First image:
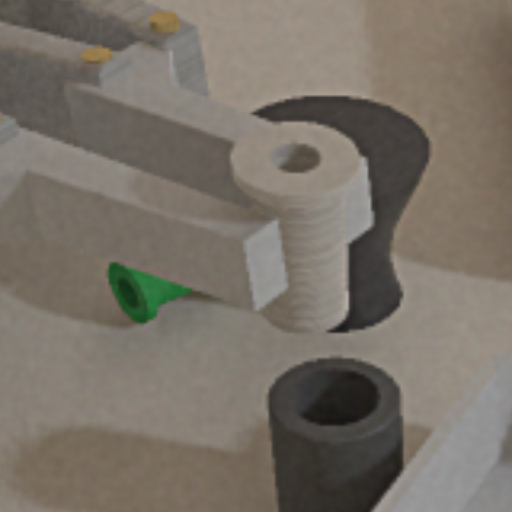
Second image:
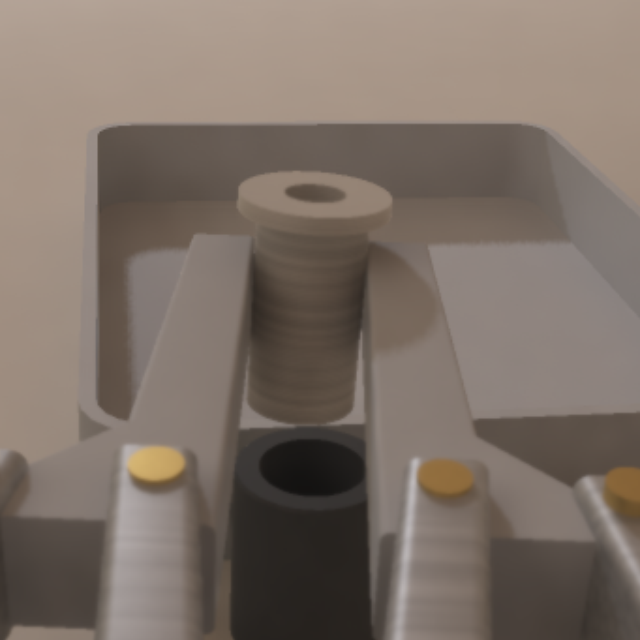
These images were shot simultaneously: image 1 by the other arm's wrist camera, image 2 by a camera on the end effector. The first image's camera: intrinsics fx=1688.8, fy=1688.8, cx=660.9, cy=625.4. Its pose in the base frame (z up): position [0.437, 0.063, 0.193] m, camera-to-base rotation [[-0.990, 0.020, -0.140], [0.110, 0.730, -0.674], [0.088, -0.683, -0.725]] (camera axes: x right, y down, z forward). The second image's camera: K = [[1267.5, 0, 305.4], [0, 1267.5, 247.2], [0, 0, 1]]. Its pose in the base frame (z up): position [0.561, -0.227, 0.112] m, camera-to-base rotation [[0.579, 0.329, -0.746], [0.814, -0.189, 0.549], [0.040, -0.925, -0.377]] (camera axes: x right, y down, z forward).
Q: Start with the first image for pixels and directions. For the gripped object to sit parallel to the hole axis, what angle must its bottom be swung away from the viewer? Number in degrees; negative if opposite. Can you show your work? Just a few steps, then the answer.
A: Bottom at [304, 306]
20 mm back along its center line: [297, 193]
If it were straight, that would be at [295, 189]
The difference has a component of 4.0 px toward the viewer
At about 3.97 px/mm, that's 4.0 / 3.97 = 1.0 mm
Its tail end leans asin(1.0 / 20) = 3° that way, so its bottom points away from the viewer
So: -3

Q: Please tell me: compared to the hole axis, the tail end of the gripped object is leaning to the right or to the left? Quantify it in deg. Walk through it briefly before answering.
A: Bottom at [304, 306]
20 mm back along its center line: [297, 193]
If it were straight, that would be at [295, 189]
The difference has a component of 2.3 px to the right
At about 7.26 px/mm, that's 2.3 / 7.26 = 0.3 mm
Its tail end leans asin(0.3 / 20) = 1° that way, so its bottom points to the left
So: 1° right

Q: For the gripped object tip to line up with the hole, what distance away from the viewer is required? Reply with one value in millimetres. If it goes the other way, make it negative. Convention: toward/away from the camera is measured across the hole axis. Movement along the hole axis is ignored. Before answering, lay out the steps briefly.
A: The first image: bottom at [304, 306], hole at [334, 396]
The second image: bottom at [300, 400], hole at [312, 466]
Let g be the gap along the axis, d the offset away from the first image's camera, and s the offset to the right in the first image
s ≈ -3.5 mm
In the first image it looks 13.6 mm out along the axis: 0.77 g + 0.63 d + 0.01 s = 13.6
In the second image it looks 7.8 mm out along the axis: 0.85 g - 0.35 d + 0.4 s = 7.8
Solving: g = 13.1 mm, d = 5.6 mm
So: -5.6

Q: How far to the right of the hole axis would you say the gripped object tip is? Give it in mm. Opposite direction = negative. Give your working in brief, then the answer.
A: Bottom at [304, 306], hole at [334, 396]
Gap along the axis ≈ 13.0 mm
Pushed straight in, it lands at [310, 375]
Its miss has a component of 23.0 px to the left
Scale that way ≈ 6.61 px/mm
Offset = 23.0 / 6.61 = 3.5 mm
So: -3.5

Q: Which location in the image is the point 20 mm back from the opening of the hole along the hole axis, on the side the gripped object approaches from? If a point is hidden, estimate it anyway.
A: [327, 288]

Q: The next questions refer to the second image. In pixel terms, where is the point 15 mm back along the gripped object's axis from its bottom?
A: [308, 283]

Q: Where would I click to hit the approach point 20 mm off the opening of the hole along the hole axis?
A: [319, 325]

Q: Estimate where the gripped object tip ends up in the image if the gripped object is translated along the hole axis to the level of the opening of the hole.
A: [296, 493]
